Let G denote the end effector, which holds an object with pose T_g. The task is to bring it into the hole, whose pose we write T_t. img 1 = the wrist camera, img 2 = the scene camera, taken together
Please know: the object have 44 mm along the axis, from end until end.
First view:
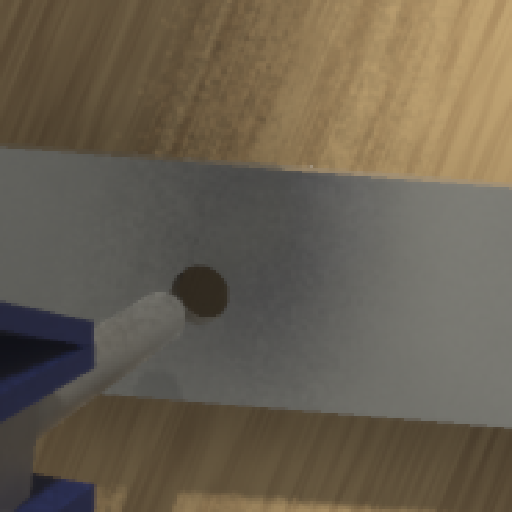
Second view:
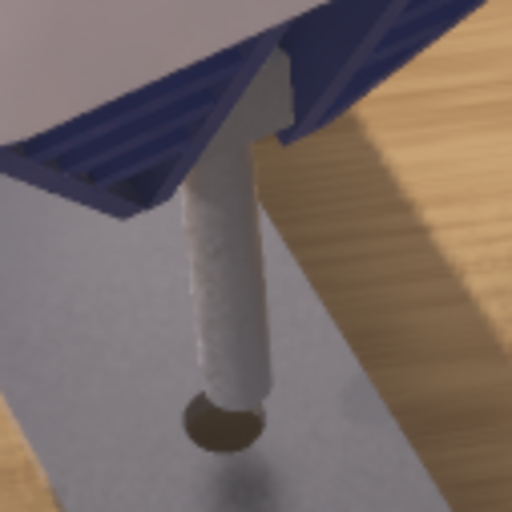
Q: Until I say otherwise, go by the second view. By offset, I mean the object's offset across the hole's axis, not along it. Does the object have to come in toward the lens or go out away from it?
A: out

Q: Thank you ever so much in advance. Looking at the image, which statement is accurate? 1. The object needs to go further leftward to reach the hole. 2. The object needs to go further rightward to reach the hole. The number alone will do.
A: 1

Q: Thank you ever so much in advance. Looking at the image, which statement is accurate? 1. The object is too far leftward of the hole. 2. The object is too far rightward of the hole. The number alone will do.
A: 2

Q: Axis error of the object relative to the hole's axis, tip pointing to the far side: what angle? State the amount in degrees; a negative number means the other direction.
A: 2
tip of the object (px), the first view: (161, 317)
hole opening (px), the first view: (199, 294)
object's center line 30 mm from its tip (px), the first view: (18, 412)
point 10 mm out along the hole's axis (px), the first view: (166, 321)
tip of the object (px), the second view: (238, 383)
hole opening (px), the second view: (224, 419)
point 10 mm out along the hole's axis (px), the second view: (219, 344)
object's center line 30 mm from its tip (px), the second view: (215, 152)
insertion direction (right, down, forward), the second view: [0.00, 0.59, 0.81]
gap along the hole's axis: 6.6 mm
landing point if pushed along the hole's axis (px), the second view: (241, 432)
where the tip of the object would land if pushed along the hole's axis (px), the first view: (183, 299)

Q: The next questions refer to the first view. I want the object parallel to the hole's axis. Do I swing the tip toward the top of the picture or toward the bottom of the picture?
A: up

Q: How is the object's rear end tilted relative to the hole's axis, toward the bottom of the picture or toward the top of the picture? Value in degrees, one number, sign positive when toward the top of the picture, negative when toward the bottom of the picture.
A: 2
